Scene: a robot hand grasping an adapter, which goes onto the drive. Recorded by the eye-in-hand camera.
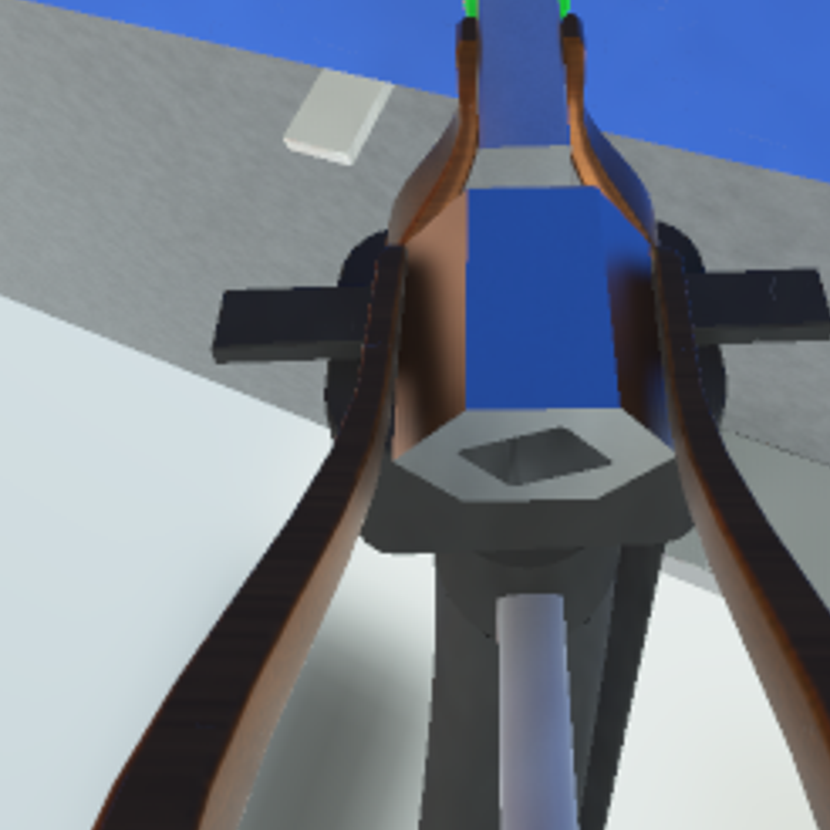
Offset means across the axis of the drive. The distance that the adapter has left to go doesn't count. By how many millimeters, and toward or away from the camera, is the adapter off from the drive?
5.4 mm toward the camera.
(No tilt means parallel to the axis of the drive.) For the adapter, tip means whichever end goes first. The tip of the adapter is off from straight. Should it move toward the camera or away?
toward
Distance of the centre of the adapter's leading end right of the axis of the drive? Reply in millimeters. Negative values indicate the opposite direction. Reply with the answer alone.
-0.1
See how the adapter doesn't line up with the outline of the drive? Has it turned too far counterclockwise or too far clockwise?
counterclockwise
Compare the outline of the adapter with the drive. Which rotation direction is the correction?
Clockwise
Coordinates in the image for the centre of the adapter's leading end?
(527, 241)
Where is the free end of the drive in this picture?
(524, 170)
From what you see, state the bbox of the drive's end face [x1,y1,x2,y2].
[478, 145, 571, 194]
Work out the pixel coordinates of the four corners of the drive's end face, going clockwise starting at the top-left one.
(478, 148), (571, 145), (569, 191), (481, 194)
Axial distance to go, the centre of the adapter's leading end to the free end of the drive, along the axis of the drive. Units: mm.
12.2 mm
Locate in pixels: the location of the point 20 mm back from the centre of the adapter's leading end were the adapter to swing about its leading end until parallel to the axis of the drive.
(534, 423)
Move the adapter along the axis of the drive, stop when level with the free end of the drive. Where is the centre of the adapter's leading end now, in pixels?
(523, 150)
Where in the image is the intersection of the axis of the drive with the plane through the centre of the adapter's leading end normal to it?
(528, 260)
